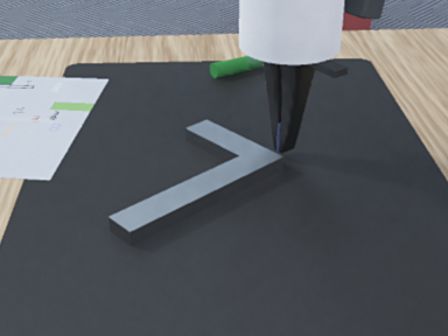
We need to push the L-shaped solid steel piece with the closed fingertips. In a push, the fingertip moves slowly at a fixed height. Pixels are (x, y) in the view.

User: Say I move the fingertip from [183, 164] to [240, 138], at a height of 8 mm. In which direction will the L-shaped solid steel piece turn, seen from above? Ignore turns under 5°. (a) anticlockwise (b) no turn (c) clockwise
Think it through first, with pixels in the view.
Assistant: In the view, it goes mostly right.
The center of mass is at [208, 175].
The push's line passes above the center of mass.
Pushing right, above the center of mass, turns it clockwise.
Answer: c
